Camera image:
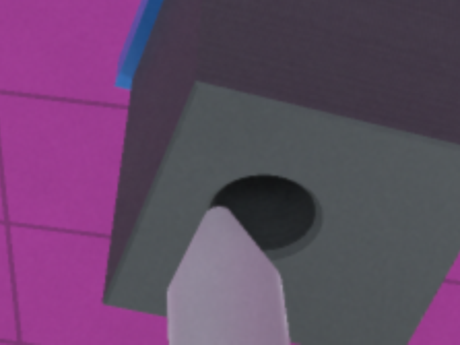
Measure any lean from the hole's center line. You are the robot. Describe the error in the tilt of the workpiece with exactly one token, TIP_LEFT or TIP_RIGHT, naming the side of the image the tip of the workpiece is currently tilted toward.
TIP_LEFT
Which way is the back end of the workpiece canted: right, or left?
It's canted right.
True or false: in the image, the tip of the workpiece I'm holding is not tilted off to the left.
False
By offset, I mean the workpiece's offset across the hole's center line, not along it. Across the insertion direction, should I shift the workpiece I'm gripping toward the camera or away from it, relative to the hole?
I should shift it away from the camera.
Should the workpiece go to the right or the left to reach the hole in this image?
The right
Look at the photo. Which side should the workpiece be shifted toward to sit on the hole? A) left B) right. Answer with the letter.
B
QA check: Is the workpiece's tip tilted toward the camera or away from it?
The tip is tilted 3° away from the camera.
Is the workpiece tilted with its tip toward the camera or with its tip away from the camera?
It's tilted 3° with its tip away from the camera.
